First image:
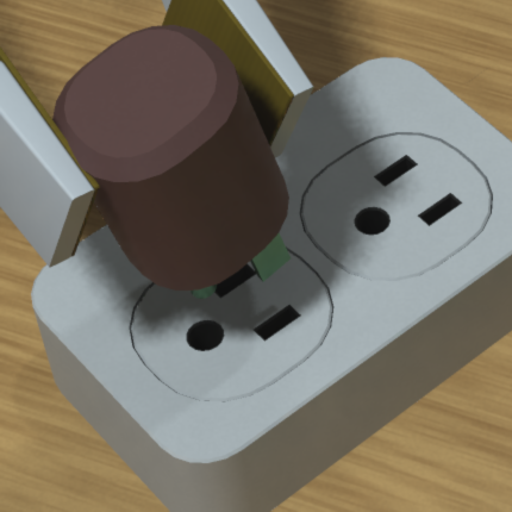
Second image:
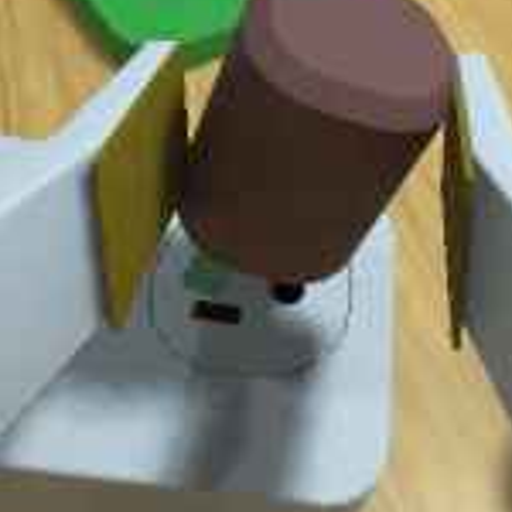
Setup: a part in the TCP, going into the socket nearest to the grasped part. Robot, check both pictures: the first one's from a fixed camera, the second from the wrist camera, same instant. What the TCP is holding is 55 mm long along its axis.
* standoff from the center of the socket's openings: 9.7 mm
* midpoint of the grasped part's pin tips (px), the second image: [239, 262]
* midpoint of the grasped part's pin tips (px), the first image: [230, 266]
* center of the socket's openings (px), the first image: [232, 317]
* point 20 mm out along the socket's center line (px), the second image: [266, 213]

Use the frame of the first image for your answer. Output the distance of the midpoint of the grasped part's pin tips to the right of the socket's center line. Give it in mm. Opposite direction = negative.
1.2
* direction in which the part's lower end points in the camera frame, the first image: [0.12, 0.56, 0.82]

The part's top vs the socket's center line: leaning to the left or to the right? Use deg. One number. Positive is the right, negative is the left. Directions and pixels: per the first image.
-9

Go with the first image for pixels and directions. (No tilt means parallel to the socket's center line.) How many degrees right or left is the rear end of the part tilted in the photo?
9° left.

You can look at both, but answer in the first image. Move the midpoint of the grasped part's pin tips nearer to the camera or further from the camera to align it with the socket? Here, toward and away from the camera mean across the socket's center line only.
nearer

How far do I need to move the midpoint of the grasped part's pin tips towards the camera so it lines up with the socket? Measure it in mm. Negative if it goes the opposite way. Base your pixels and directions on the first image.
3.7
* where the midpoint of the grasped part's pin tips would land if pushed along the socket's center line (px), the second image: [234, 293]
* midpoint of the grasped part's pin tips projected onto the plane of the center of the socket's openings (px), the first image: [235, 299]

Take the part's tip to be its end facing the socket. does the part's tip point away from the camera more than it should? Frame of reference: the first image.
yes

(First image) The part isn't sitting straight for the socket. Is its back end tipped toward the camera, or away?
Toward
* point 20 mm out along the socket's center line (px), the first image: [219, 247]
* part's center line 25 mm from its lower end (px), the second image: [287, 171]
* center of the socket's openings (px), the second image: [254, 282]
